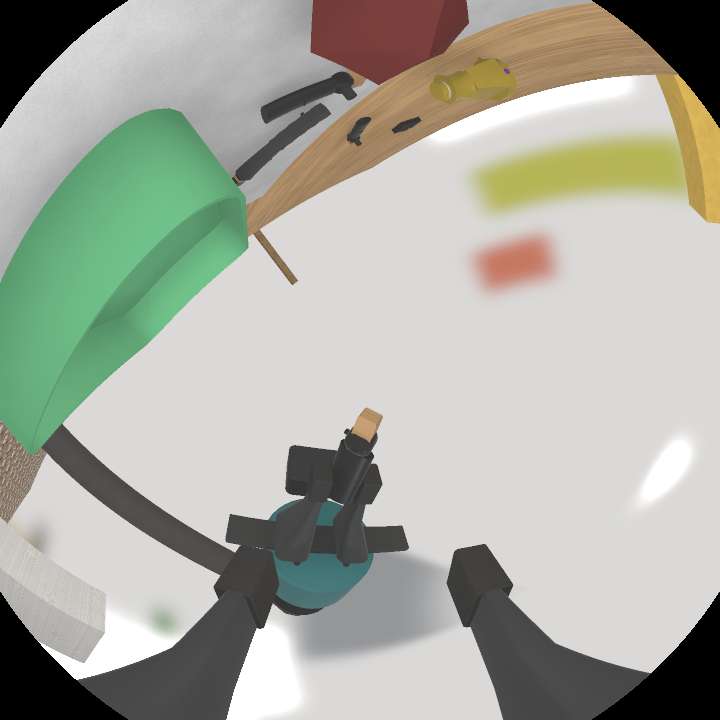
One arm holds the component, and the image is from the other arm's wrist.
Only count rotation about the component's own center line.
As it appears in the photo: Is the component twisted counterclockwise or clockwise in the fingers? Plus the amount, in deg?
32° clockwise
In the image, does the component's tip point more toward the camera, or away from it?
toward
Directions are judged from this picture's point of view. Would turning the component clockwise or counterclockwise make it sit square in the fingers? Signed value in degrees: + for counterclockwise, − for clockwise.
32
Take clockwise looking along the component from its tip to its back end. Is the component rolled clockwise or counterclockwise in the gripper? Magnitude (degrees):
32° clockwise
